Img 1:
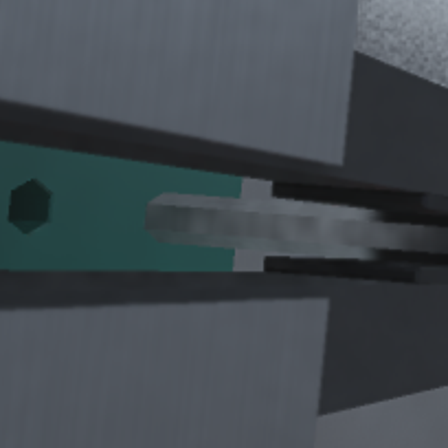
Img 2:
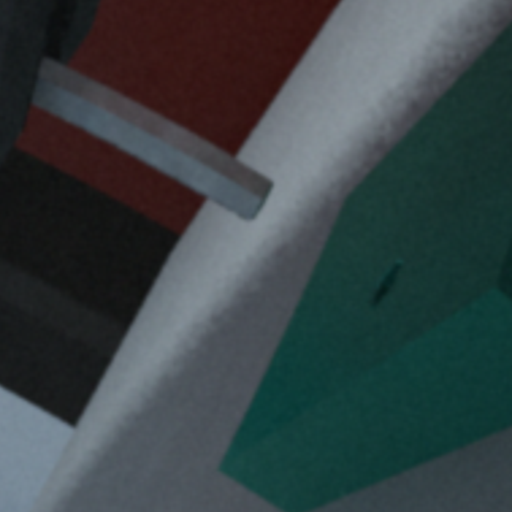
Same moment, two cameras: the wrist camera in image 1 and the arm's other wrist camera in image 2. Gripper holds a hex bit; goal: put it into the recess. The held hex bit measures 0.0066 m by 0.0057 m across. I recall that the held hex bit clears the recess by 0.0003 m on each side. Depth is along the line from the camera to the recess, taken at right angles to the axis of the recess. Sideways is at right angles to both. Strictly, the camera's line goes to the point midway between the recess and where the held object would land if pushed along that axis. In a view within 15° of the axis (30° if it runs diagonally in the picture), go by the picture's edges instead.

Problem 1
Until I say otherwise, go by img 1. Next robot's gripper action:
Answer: It's lined up and straight, so push it straight in.
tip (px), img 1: (158, 217)
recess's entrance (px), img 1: (31, 207)
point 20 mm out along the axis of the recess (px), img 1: (175, 218)
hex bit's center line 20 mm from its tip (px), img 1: (304, 228)
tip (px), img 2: (262, 203)
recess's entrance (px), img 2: (385, 283)
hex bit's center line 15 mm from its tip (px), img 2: (151, 138)
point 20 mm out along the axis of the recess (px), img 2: (244, 192)
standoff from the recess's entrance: 18 mm
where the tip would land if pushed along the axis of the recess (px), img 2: (385, 283)
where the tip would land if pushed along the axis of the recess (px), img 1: (31, 207)

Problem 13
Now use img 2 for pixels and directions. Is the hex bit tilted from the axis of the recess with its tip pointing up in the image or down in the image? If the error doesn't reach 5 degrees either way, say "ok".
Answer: ok
